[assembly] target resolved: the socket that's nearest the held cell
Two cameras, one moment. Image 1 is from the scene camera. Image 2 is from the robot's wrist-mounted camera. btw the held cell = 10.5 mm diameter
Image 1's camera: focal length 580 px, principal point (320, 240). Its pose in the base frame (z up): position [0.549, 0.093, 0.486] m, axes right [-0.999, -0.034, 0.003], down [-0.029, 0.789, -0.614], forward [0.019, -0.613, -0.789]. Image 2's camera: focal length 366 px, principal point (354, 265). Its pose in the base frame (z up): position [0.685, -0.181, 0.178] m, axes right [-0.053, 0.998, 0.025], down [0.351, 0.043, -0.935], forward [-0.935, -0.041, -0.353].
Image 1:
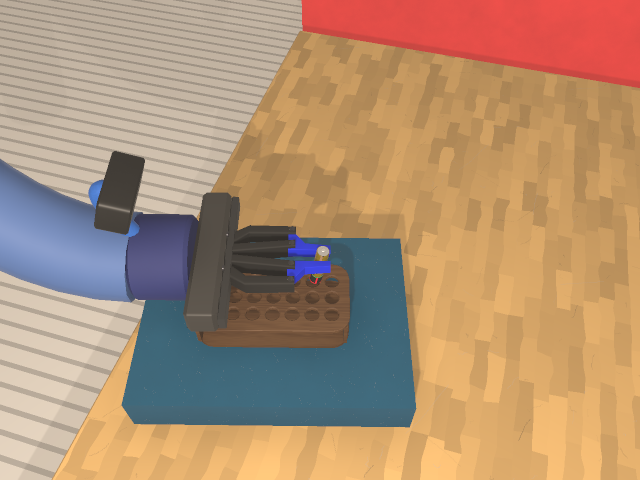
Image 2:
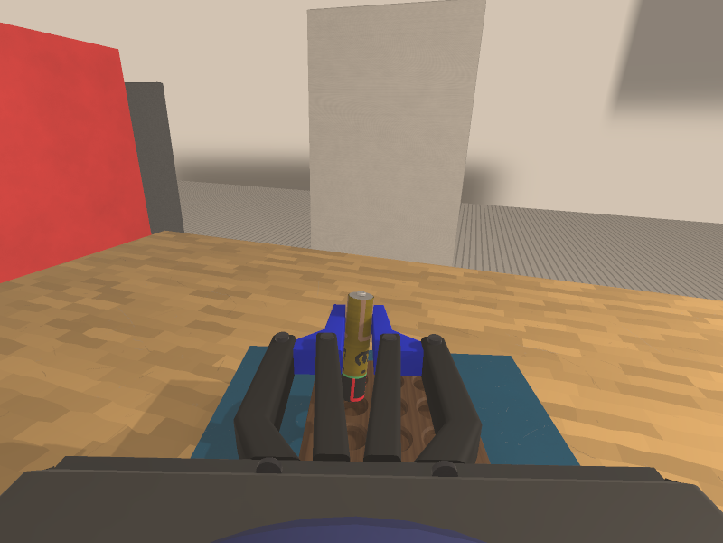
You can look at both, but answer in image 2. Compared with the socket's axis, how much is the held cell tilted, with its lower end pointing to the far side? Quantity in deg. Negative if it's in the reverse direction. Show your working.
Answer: Lower end at (351, 395)
30 mm back along its center line: (358, 328)
If it were straight, that would be at (353, 333)
The difference has a component of 5.6 px to the far side
At about 1.32 px/mm, that's 5.6 / 1.32 = 4.2 mm
Its rear end leans asin(4.2 / 30) = 8° that way, so its lower end points to the near side
Answer: -8
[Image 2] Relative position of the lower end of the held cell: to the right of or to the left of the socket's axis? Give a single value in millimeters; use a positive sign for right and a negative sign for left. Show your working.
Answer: Lower end at (351, 395), socket at (352, 404)
Gap along the axis ≈ 2.5 mm
Pushed straight in, it lands at (351, 400)
Its miss has a component of 0.9 px left
Scale that way ≈ 2.39 px/mm
Offset = 0.9 / 2.39 = 0.4 mm
Answer: -0.4
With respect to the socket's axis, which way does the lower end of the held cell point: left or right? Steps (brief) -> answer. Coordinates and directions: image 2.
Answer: Lower end at (351, 395)
30 mm back along its center line: (358, 328)
If it were straight, that would be at (353, 333)
The difference has a component of 4.4 px right
At about 2.53 px/mm, that's 4.4 / 2.53 = 1.7 mm
Its rear end leans asin(1.7 / 30) = 3° that way, so its lower end points left
Answer: Left
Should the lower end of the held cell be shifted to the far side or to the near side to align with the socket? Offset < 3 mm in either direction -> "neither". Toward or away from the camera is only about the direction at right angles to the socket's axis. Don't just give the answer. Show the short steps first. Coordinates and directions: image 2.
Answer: Image 2: lower end at (351, 395), socket at (352, 404)
Image 1: lower end at (315, 278), socket at (312, 280)
Let g be the gap along the axis, d the offset away from image 2's camera, and s the offset to the right in image 2
s ≈ -0.4 mm
In image 2 it looks 3.4 mm out along the axis: 0.75 g + 0.66 d = 3.4
In image 1 it looks 2.4 mm across the axis (right is positive): 1.0 d - 0.01 s = 2.4
Solving: g = 2.4 mm, d = 2.4 mm
Answer: neither
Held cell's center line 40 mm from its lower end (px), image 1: (322, 253)
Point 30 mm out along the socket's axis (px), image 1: (312, 260)
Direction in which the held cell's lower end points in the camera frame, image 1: [-0.15, 0.56, 0.81]
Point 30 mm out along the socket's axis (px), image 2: (354, 342)
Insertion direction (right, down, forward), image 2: [-0.03, 0.94, 0.35]
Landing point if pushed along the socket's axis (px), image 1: (315, 280)
